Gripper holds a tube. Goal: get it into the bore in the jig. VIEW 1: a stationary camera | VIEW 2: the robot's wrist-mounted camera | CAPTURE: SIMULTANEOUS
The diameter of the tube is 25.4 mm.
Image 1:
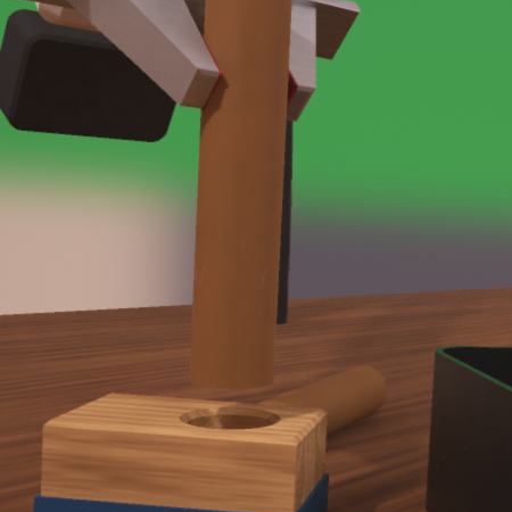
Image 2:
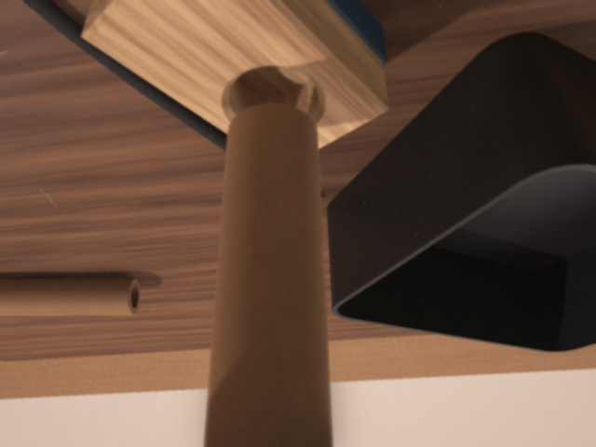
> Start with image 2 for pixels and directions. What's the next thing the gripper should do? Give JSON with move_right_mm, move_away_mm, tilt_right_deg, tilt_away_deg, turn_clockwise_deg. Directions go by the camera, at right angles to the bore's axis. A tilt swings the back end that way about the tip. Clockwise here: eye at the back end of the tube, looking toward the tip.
{"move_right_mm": 0.1, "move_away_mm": 0.1, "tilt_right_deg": 0, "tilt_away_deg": 0, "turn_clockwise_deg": 0}
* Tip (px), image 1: (232, 380)
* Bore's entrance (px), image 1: (230, 417)
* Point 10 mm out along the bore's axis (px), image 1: (232, 386)
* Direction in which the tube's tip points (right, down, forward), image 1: [-0.06, 1.00, 0.07]
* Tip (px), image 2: (273, 135)
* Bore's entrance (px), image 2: (273, 105)
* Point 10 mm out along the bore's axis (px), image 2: (273, 131)
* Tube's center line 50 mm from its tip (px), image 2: (270, 301)
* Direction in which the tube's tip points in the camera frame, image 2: [-0.02, -0.86, 0.52]
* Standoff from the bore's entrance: 11.6 mm
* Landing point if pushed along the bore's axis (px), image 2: (273, 105)
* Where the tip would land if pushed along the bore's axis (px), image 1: (230, 417)
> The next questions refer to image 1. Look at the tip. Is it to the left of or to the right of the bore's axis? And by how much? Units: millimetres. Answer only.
Left, 0.1 mm
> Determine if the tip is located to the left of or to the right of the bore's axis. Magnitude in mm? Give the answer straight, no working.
Left, 0.1 mm
